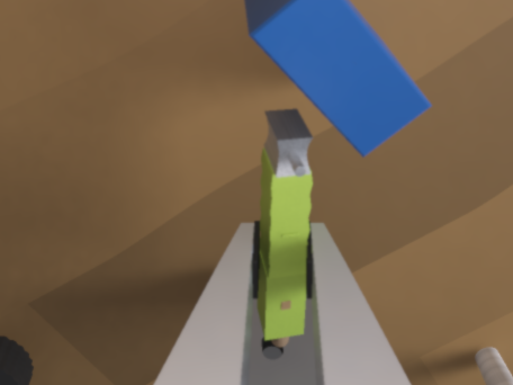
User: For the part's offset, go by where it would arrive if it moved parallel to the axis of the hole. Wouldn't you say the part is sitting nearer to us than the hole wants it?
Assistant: Yes

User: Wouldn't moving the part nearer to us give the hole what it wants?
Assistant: No

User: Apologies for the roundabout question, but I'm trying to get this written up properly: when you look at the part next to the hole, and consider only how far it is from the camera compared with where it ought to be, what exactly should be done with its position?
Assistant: Move it farther from the camera

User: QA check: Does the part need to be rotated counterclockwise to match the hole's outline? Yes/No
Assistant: No

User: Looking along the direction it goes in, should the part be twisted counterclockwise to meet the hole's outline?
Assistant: No.

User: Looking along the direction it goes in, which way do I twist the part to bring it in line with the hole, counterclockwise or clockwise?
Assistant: Twist it 7.2° clockwise.

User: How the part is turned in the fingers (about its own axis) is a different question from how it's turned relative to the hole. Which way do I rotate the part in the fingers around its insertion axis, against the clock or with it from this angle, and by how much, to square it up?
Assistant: With the clock, 12.9°

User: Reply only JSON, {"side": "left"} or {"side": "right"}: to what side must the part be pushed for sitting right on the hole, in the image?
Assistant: {"side": "left"}
